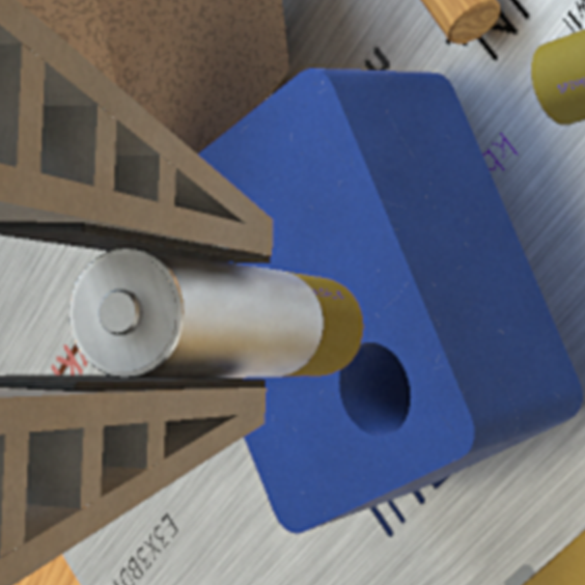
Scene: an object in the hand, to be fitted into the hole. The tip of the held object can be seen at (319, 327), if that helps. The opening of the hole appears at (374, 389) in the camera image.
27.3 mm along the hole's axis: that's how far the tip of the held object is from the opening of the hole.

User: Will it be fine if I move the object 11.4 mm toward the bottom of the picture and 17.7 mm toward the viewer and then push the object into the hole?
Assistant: Not yet. That move goes the wrong way. Tilt the object's rear end 6° toward the bottom of the picture and 21° away from the viewer, pivoting on its leading end. Shift the object 11.4 mm toward the bottom of the picture and 17.7 mm away from the viewer. Then guide it straight in.

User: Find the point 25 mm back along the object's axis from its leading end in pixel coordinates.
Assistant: (235, 320)

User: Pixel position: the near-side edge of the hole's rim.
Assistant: (409, 382)

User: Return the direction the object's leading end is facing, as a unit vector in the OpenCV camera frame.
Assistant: [0.27, 0.01, 0.96]

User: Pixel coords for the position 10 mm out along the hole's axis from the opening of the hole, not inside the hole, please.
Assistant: (333, 400)

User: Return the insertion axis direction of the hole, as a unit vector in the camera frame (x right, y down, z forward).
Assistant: [0.57, -0.15, 0.81]

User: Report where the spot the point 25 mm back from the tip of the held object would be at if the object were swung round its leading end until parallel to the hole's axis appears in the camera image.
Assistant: (184, 353)

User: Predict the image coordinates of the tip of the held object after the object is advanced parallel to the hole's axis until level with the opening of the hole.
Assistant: (437, 304)
